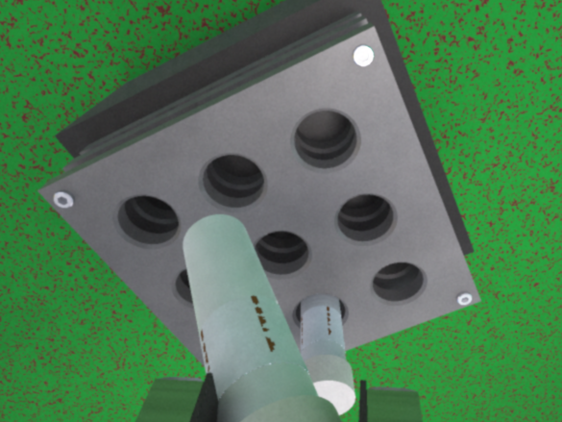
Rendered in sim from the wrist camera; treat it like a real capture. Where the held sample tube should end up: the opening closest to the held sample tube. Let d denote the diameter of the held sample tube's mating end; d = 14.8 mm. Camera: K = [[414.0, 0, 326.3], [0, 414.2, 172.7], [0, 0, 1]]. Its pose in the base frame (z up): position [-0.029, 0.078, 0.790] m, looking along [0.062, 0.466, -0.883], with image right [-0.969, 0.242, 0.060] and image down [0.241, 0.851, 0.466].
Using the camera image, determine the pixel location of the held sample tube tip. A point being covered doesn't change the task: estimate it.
[215, 239]
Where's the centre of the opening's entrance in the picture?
[233, 184]
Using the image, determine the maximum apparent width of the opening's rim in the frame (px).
62
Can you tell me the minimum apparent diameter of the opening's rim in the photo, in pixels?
52
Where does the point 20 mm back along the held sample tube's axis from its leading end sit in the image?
[232, 294]
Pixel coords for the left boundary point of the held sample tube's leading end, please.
[186, 237]
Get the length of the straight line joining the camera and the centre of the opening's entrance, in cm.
12.9 cm
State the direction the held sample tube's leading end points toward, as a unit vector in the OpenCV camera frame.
[-0.39, -0.41, 0.82]
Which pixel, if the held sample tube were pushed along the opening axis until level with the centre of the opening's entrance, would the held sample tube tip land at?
[233, 178]
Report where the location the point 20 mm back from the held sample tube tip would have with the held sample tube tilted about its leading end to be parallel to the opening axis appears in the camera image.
[196, 302]
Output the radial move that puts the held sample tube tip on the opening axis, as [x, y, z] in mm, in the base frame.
[0.7, 1.9, 0.0]
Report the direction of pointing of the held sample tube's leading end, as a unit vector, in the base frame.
[0.33, -0.06, -0.94]
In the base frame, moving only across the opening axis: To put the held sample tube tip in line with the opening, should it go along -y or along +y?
+y
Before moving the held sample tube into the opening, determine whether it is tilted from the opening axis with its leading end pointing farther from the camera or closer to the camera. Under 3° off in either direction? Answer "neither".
farther
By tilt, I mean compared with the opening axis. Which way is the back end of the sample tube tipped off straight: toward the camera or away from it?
The back end is tipped toward the camera.
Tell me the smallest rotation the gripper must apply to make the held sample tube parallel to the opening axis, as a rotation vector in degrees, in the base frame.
[4, 19, 0]
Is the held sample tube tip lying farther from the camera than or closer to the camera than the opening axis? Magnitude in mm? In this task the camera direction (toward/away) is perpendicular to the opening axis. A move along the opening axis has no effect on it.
2 mm closer
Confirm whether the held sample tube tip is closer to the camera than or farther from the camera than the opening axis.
closer
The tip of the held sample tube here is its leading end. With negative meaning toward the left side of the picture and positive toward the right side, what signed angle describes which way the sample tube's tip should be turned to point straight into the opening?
+18°
